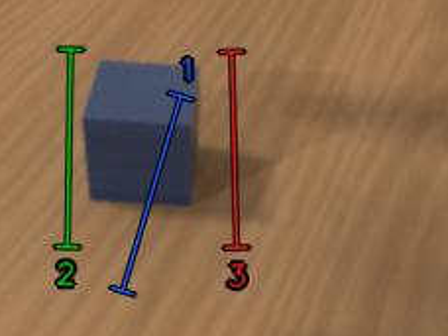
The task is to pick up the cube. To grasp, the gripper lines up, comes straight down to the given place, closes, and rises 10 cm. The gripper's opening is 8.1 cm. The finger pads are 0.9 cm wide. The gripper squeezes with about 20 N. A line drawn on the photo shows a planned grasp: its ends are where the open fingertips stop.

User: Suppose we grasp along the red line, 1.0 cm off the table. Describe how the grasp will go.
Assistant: The fingers miss it, and close on air.
